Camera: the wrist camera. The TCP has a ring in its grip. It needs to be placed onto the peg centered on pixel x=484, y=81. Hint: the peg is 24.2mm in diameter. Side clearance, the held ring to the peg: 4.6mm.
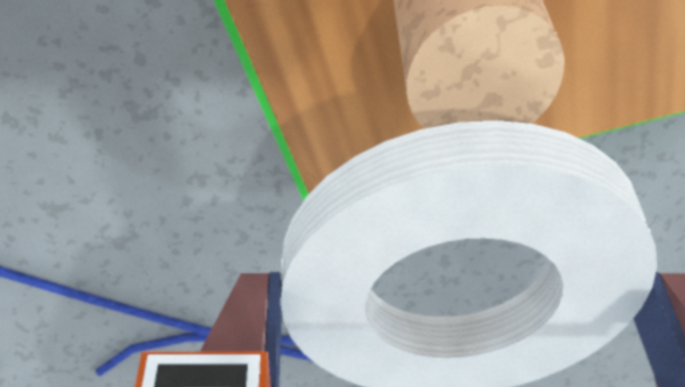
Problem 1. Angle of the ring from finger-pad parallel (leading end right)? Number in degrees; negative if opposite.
0
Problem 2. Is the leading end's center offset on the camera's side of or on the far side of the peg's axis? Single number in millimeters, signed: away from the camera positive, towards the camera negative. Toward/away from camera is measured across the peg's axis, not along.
+27.9
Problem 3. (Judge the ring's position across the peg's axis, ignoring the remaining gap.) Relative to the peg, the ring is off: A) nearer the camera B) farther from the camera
B
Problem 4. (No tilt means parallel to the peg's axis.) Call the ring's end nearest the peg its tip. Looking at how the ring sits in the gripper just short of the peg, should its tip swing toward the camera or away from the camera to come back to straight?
Its tip should swing 3° away from the camera.
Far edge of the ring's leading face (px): (480, 352)
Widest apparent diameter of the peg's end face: 164 px
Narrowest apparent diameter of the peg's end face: 131 px
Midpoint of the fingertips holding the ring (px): (459, 289)
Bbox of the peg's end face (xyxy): [407, 6, 563, 145]
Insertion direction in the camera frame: [0.00, -0.77, 0.64]
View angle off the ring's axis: 50°
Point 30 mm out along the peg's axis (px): (519, 209)
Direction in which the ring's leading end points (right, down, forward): [-0.01, -0.81, 0.59]
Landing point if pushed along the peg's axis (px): (448, 223)
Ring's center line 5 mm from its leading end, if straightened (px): (459, 281)
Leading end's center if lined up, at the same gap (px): (494, 119)
